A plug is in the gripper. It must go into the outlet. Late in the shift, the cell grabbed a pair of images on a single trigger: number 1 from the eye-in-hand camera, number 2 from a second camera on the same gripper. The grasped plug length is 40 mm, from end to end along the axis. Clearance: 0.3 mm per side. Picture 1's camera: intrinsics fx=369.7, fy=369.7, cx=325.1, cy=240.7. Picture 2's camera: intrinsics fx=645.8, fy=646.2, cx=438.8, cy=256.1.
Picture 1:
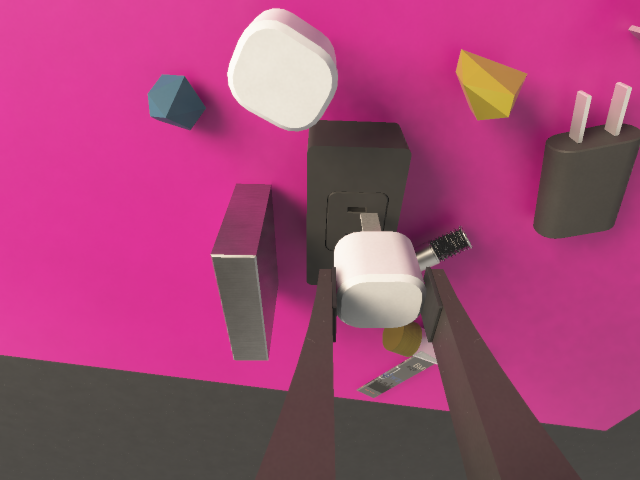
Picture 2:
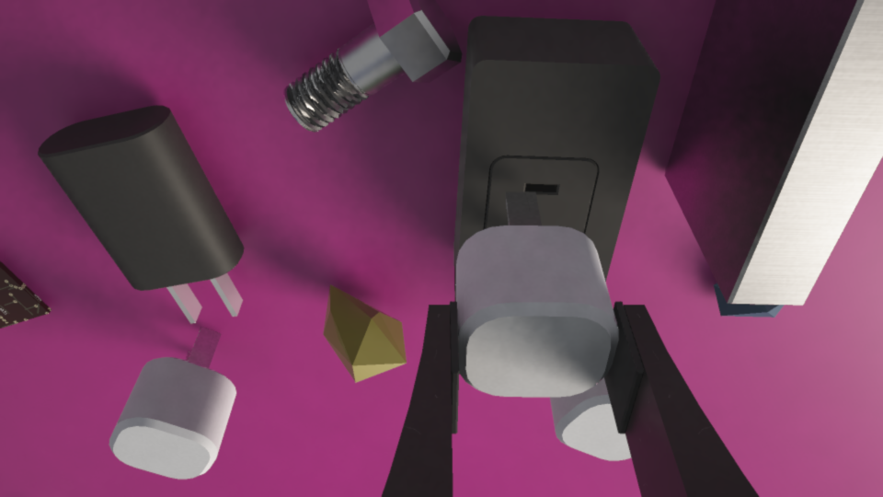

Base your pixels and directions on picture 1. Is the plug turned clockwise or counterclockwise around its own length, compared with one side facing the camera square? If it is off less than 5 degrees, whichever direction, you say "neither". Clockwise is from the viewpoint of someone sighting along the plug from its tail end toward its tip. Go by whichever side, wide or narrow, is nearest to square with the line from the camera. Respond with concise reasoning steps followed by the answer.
Across its tip, its midline runs from (359, 227) to (375, 227)
Square to the camera, that would run from (359, 229) to (375, 226)
So it's rolled about 12° clockwise
Final answer: clockwise

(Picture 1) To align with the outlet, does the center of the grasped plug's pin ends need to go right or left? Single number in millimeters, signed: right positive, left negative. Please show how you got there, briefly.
Tip at (367, 227), outlet at (355, 223)
Gap along the axis ≈ 2.1 mm
Pushed straight in, it lands at (366, 224)
Its miss has a component of 11.2 px right
Scale that way ≈ 2.57 px/mm
Offset = 11.2 / 2.57 = 4.4 mm
Final answer: -4.4

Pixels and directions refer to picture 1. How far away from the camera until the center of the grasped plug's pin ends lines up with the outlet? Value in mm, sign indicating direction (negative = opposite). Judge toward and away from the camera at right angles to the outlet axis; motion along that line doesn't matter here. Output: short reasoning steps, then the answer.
Picture 1: tip at (367, 227), outlet at (355, 223)
Picture 2: tip at (517, 217), outlet at (537, 213)
Let g be the gap along the axis, d the offset away from picture 1's camera, and s the offset to the right in picture 1
s ≈ 4.4 mm
In picture 1 it looks 2.0 mm out along the axis: 0.59 g + 0.8 d - 0.02 s = 2.0
In picture 2 it looks 0.2 mm out along the axis: 0.6 g - 0.8 d - 0.06 s = 0.2
Solving: g = 2.1 mm, d = 1.0 mm
Final answer: -1.0

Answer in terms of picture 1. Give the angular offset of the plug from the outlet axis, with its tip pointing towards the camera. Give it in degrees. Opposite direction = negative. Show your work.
Tip at (367, 227)
30 mm back along its center line: (376, 282)
If it were straight, that would be at (376, 282)
The difference has a component of 0.4 px closer to the camera
At about 2.17 px/mm, that's 0.4 / 2.17 = 0.2 mm
Its tail end leans asin(0.2 / 30) = 0° that way
Final answer: 0

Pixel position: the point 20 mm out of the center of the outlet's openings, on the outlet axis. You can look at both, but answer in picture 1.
(359, 257)

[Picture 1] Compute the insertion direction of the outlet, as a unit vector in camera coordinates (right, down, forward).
[-0.01, -0.63, 0.78]

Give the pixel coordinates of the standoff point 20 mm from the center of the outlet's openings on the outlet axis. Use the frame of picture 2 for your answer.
(548, 272)

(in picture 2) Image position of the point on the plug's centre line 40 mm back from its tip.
(536, 358)

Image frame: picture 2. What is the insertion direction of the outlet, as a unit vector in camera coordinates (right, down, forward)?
[0.01, -0.64, 0.77]

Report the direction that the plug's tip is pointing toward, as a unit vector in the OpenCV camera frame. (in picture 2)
[0.01, -0.64, 0.77]

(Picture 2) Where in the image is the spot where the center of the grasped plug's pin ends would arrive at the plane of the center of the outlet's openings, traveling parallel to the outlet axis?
(517, 212)

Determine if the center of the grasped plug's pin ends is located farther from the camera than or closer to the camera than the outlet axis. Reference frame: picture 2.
closer

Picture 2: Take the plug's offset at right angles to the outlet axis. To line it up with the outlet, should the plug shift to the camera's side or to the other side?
the other side
